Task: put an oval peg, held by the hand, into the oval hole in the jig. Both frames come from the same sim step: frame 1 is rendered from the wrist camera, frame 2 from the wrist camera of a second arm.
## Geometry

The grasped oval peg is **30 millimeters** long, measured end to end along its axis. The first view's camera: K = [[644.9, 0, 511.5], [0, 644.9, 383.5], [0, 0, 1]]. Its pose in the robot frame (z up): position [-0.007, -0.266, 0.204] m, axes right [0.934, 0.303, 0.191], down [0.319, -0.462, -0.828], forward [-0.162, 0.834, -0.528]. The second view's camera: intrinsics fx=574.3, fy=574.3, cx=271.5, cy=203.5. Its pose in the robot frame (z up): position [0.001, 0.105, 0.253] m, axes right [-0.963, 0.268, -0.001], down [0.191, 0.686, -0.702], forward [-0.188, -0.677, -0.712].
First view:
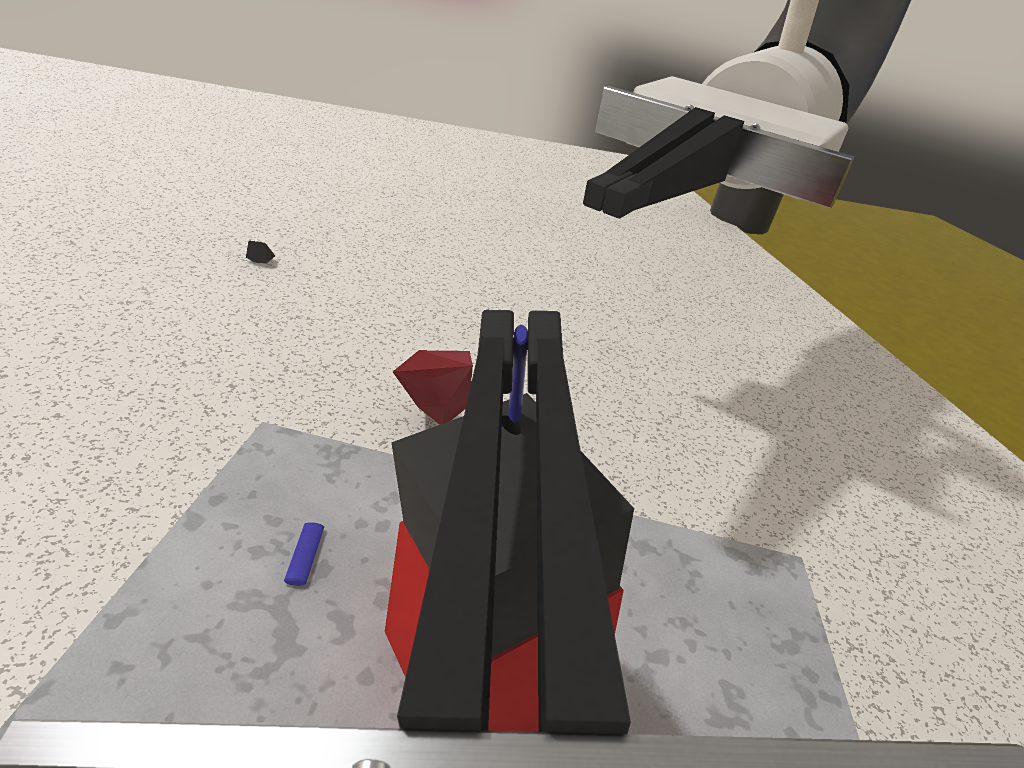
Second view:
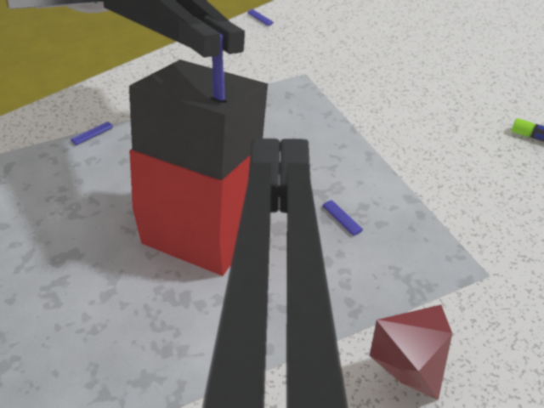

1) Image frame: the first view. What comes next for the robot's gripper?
Swing the oval peg's rear end 3° left and 4° farther from the camera, pivoting on its tip. Turn it 31° counterclockwise, as seen from its rear end. Move the oval peg 1 mm left and 2 mm closer to the camera. Then slide it straight in.
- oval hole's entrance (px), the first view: (510, 424)
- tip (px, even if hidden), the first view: (514, 413)
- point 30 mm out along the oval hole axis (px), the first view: (511, 339)
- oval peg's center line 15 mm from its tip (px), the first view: (518, 375)
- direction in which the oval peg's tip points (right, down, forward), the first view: [-0.05, 0.73, 0.68]
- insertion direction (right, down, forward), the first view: [-0.01, 0.78, 0.63]
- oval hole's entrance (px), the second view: (218, 99)
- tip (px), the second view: (219, 97)
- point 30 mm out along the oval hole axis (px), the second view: (221, 36)
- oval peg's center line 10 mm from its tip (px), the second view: (218, 77)
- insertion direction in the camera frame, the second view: [-0.09, 0.82, 0.56]
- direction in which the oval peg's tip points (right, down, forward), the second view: [-0.01, 0.85, 0.53]
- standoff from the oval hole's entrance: 2 mm
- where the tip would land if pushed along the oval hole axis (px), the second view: (218, 102)
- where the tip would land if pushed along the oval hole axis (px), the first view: (514, 419)
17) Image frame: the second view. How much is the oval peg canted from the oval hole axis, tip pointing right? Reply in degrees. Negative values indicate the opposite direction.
4
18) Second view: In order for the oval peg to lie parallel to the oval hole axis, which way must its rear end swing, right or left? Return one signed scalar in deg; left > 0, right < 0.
-4
